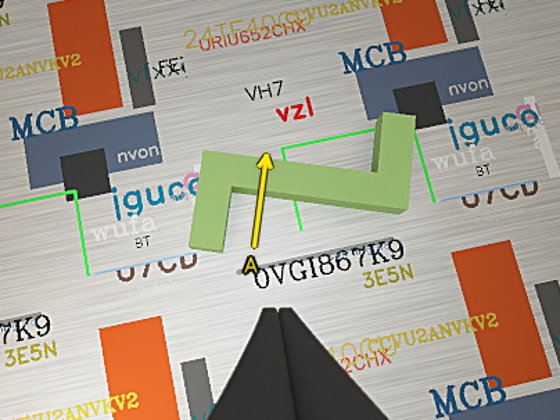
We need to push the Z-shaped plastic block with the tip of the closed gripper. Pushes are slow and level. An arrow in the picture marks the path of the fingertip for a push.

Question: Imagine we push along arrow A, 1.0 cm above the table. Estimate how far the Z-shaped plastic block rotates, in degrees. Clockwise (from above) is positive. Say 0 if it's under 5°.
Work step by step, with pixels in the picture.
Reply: The push goes from (254, 246) to (266, 155).
In the picture, it goes mostly up.
The center of mass is at (302, 182).
The push's line passes left of the center of mass.
Pushing up, left of the center of mass, turns it clockwise.
Answer: 19
